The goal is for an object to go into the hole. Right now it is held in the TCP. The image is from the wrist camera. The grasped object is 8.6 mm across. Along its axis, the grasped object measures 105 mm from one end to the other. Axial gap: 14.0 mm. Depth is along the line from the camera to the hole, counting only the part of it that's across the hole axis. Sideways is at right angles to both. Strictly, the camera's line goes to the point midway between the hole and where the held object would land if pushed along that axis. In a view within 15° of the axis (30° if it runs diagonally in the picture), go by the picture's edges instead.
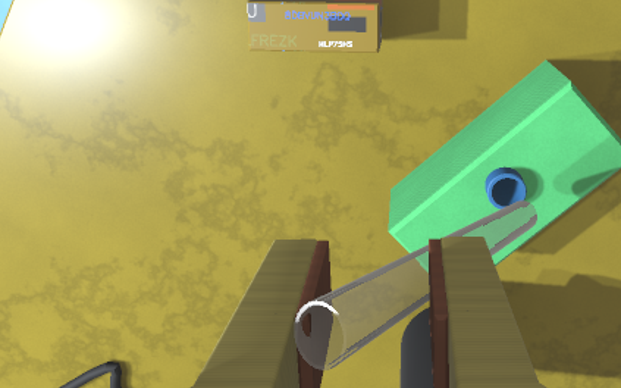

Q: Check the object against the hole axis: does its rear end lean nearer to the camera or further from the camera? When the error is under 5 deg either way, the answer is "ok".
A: Nearer

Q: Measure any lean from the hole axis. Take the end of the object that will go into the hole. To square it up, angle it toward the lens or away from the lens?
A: Toward the lens

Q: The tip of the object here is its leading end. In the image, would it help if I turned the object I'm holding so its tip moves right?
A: No

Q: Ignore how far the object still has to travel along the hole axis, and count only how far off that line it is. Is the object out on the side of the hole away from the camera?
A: Yes
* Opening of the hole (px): [507, 192]
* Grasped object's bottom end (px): [523, 215]
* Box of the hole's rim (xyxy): [491, 178, 522, 206]
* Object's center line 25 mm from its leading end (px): [498, 229]
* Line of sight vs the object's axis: 18 deg
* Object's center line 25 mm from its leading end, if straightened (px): [543, 263]
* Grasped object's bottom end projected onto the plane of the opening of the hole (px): [514, 194]
